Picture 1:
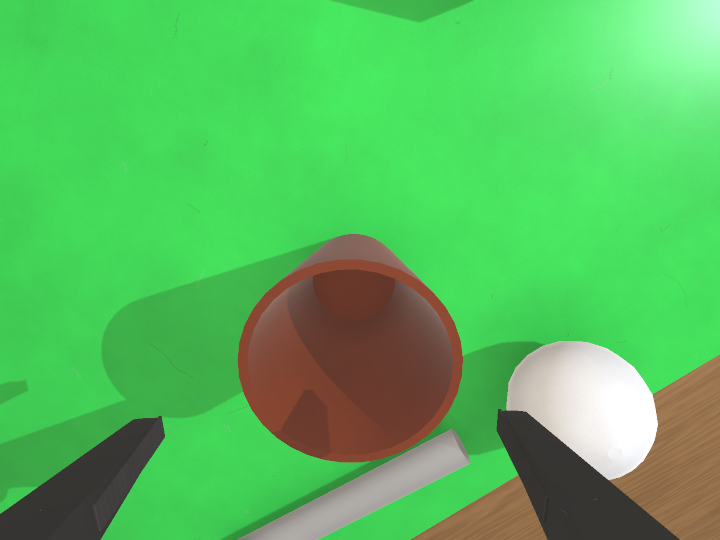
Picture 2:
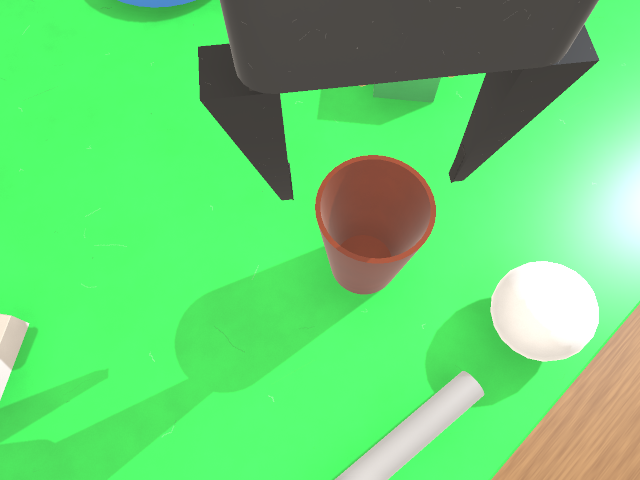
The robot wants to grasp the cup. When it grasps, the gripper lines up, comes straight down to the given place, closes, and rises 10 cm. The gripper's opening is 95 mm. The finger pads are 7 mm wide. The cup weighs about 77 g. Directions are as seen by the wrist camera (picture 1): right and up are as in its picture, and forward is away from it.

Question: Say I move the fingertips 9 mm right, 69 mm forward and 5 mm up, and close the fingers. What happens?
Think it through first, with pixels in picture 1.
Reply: Open fingertips: [254, 358] and [467, 354]
Their height above the table: 71 mm
Way in: clear.
The fingers overlap it by 37 mm from their tips.
Width at the pads: 74 mm
Once gripped, the pads press on it about 10° from head-on.
Weight: about 77 g
Center of mass: [352, 310], 15 mm horizontally from the middle of where it's gripped
The pads can hold that.
Answer: It's held firmly, and lifts cleanly.
